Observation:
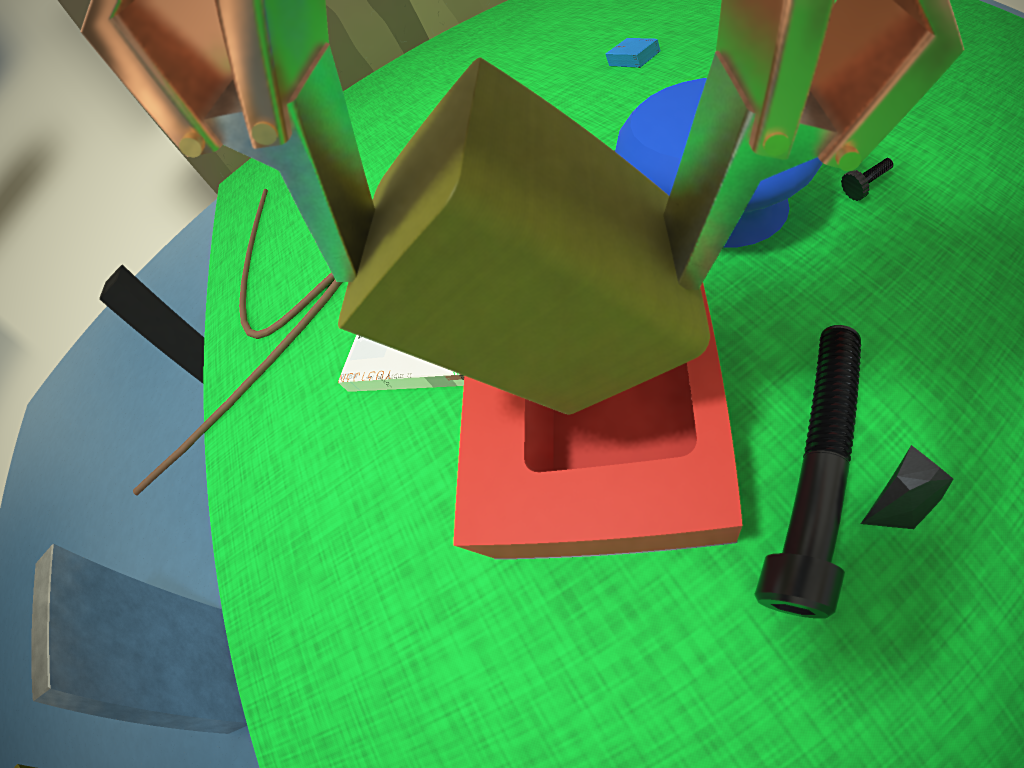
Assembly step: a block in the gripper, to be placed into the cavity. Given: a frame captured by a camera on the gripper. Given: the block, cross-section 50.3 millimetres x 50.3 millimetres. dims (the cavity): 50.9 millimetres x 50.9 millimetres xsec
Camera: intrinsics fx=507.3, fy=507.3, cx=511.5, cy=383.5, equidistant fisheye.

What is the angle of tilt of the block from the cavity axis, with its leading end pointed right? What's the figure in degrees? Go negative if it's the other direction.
29

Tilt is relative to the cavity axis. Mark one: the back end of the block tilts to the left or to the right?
left

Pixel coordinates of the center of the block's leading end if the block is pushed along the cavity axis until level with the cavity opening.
[634, 343]

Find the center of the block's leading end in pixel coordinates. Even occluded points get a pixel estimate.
[622, 307]

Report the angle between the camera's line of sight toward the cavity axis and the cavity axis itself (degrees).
28

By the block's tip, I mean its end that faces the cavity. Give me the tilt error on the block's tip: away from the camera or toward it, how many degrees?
Toward the camera, 10°

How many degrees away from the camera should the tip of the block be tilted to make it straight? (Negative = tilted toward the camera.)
10°

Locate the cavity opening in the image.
[604, 384]

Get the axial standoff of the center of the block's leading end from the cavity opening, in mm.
20.4

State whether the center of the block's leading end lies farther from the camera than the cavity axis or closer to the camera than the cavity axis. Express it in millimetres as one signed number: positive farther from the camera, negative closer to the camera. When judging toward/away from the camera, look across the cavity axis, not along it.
9.2

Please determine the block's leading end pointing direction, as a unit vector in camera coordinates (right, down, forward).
[0.79, 0.31, 0.53]

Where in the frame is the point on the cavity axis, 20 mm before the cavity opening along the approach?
[588, 352]
